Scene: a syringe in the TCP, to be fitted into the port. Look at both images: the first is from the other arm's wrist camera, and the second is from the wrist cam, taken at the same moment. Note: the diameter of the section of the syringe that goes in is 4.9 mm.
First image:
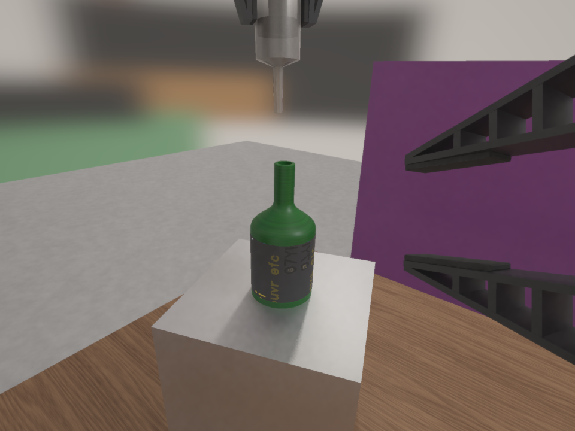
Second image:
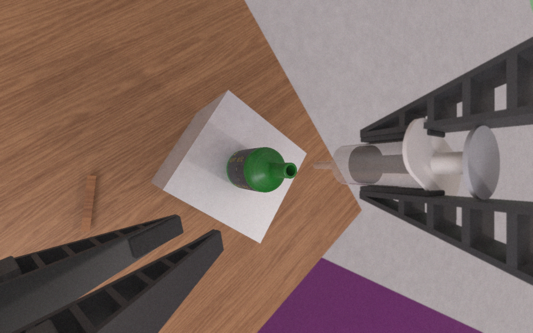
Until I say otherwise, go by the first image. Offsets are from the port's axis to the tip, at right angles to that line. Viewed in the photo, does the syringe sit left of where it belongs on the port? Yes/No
Yes

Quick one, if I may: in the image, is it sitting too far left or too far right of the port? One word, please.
left

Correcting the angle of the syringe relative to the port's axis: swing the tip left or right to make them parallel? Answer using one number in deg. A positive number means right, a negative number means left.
-1

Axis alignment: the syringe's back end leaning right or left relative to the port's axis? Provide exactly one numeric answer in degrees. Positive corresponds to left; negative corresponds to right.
1

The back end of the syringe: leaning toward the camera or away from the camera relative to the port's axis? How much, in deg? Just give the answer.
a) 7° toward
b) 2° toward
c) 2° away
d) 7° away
c
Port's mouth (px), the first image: [284, 163]
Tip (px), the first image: [278, 112]
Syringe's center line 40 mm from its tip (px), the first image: [277, 18]
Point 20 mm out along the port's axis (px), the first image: [285, 122]
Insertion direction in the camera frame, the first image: [-0.03, 0.92, 0.39]
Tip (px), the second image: [315, 165]
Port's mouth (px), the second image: [290, 170]
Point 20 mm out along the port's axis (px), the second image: [309, 171]
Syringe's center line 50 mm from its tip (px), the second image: [393, 164]
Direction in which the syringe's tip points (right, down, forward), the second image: [-0.51, 0.01, 0.86]
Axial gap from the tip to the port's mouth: 24.5 mm
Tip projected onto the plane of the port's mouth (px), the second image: [292, 165]
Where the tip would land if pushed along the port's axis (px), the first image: [277, 162]
